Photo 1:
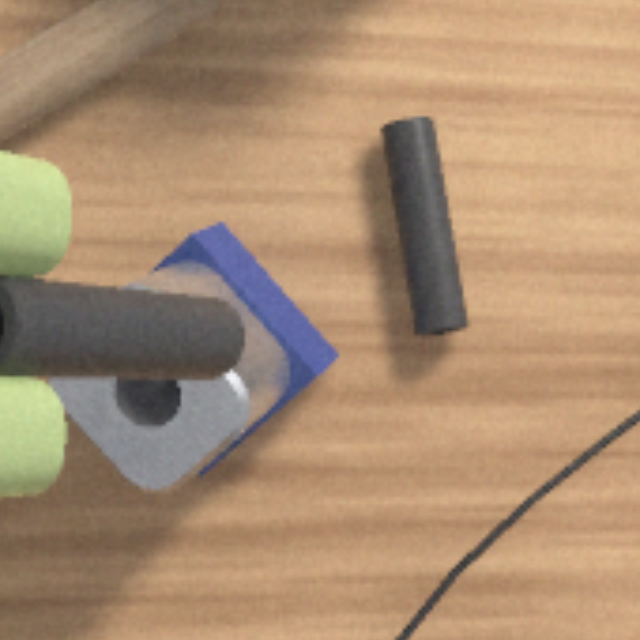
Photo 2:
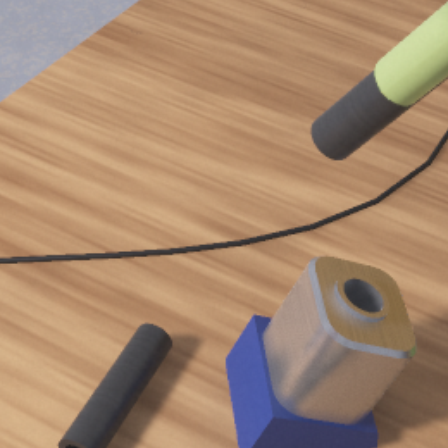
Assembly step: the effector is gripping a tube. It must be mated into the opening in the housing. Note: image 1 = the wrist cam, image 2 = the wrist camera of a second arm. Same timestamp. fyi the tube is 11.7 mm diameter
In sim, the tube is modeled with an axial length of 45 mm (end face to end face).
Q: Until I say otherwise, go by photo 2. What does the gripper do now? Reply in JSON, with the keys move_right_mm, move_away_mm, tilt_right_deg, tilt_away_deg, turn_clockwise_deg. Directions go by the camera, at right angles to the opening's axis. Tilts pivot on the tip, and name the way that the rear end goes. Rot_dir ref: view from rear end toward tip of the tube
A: {"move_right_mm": 28.7, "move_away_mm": 15.3, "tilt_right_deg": -15, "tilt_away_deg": 15, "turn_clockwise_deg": 0}
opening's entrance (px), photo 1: (147, 394)
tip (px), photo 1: (209, 338)
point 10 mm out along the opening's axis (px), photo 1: (127, 408)
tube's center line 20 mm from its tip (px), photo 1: (121, 333)
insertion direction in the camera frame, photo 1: [0.14, -0.22, 0.97]
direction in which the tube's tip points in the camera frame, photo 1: [0.42, 0.01, 0.91]
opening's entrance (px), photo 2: (363, 295)
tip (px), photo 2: (331, 138)
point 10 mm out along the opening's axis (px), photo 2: (381, 270)
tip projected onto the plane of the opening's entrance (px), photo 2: (254, 264)
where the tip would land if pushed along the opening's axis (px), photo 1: (287, 288)
